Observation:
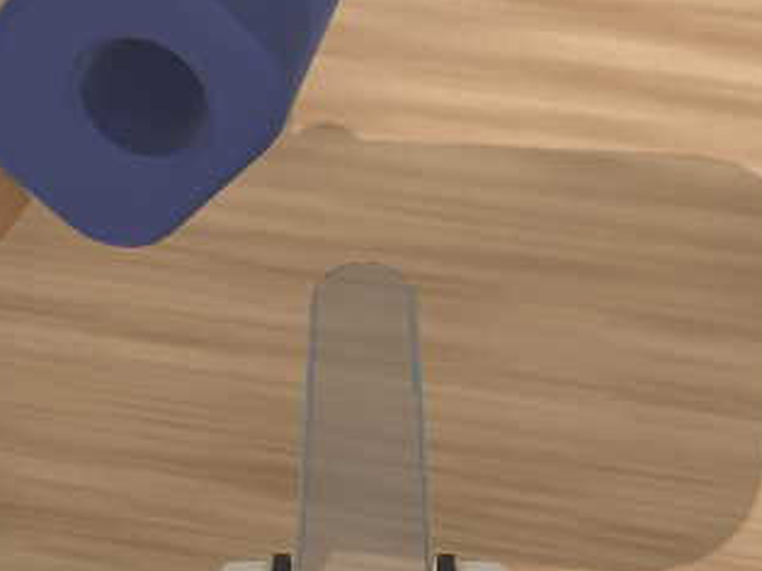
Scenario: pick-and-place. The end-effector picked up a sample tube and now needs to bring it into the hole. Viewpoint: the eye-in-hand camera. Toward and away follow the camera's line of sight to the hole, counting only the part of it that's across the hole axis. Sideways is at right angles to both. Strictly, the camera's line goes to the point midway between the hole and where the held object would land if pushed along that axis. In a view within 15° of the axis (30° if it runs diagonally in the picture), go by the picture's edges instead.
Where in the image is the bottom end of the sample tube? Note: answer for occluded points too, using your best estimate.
[364, 306]

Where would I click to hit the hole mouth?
[139, 104]

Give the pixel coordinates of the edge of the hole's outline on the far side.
[121, 155]

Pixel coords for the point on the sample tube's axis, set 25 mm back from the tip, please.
[364, 419]

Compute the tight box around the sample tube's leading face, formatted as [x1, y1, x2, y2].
[315, 262, 412, 348]

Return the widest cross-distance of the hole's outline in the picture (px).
136 px

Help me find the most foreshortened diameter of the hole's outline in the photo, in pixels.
109 px

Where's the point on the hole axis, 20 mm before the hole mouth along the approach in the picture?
[84, 199]

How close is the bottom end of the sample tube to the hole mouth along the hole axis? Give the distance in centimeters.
0.57 cm

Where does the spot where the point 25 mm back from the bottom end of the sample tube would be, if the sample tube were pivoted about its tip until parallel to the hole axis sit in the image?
[320, 443]

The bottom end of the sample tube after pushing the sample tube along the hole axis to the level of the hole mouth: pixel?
[372, 278]

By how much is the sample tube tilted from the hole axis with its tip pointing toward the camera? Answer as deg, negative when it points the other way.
-11.8

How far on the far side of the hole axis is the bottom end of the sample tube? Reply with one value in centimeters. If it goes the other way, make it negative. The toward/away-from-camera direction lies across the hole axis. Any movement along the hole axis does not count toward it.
0.87

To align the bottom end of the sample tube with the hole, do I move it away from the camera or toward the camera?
Toward

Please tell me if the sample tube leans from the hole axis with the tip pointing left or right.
Left

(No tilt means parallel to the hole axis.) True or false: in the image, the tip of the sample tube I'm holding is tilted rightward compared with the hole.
False

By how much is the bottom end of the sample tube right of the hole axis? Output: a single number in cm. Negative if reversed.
3.32

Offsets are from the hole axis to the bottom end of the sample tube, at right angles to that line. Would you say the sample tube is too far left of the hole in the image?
No

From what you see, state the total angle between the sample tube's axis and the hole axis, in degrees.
13.6°
